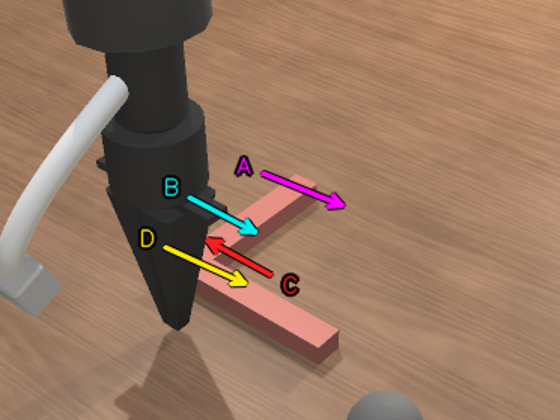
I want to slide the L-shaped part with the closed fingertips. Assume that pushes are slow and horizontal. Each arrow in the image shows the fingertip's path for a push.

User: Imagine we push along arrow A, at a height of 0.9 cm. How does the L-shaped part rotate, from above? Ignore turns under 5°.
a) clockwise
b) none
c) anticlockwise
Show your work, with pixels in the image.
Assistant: The push goes from (263, 173) to (341, 205).
In the image, it goes mostly right.
The center of mass is at (254, 264).
The push's line passes above the center of mass.
Pushing right, above the center of mass, turns it clockwise.
Answer: a
